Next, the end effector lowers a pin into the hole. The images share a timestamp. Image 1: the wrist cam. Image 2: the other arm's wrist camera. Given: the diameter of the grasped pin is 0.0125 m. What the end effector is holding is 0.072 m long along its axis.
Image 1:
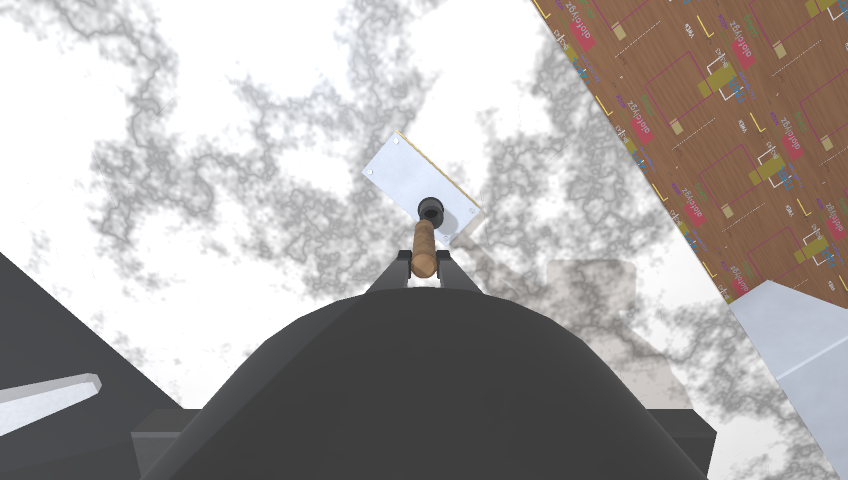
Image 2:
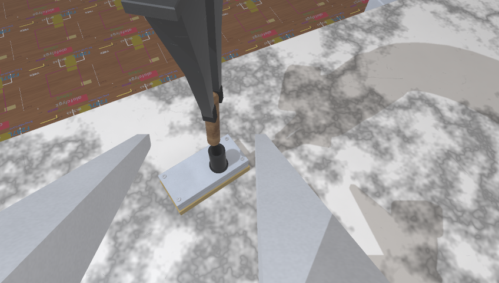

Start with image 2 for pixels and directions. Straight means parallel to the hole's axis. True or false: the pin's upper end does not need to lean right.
true
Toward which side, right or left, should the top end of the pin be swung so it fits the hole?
left
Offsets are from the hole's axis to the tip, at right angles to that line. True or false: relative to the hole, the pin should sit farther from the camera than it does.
True
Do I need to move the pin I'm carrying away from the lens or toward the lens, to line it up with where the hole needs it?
I need to move it away from the lens.
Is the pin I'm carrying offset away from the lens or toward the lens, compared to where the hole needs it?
It's offset toward the lens.
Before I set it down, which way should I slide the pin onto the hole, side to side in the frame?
Right
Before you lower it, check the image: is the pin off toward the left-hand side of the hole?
Yes
